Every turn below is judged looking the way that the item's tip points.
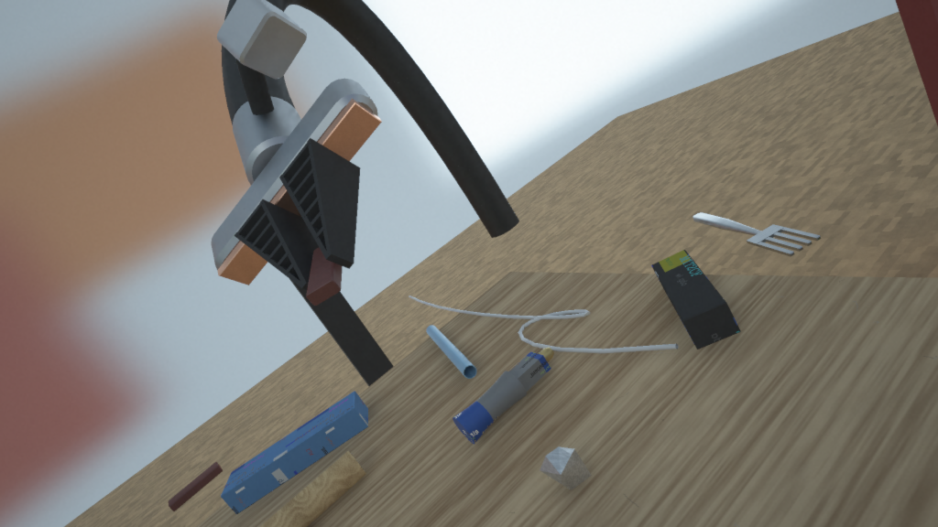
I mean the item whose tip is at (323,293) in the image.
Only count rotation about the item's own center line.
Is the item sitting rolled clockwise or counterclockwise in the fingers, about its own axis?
Counterclockwise

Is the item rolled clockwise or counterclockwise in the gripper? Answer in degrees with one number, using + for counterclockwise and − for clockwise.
18
